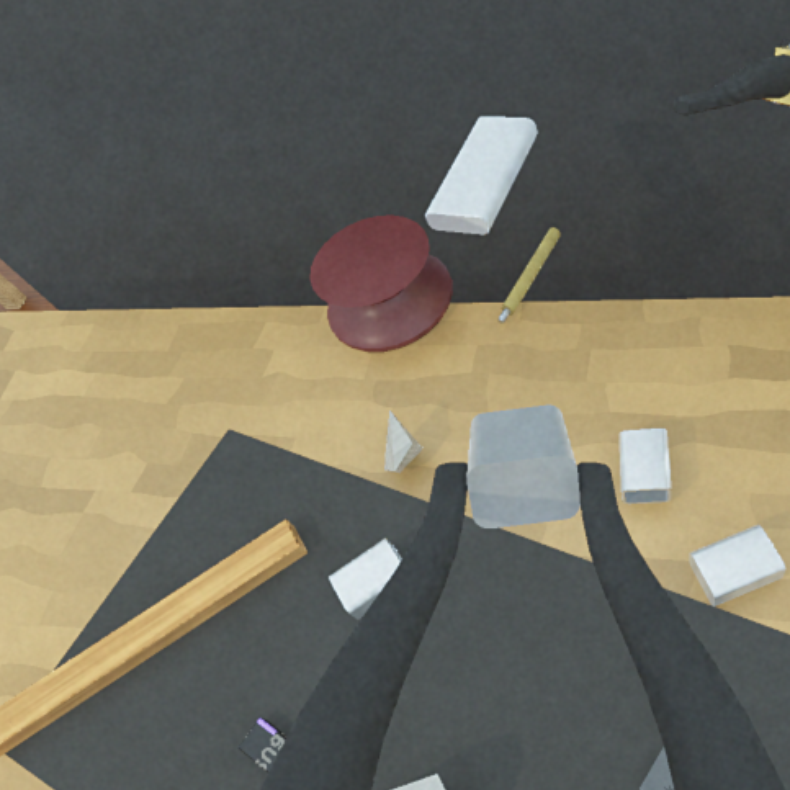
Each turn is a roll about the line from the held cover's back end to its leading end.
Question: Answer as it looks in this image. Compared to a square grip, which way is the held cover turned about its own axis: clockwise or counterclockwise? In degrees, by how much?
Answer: 6.6° counterclockwise
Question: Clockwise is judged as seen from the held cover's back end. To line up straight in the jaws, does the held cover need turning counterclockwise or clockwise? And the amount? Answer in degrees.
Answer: 6.6° clockwise
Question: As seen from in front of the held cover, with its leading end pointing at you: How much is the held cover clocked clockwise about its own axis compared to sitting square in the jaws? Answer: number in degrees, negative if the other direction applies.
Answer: 6.6
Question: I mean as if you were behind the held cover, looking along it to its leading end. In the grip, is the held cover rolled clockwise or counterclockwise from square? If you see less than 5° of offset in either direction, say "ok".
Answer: counterclockwise
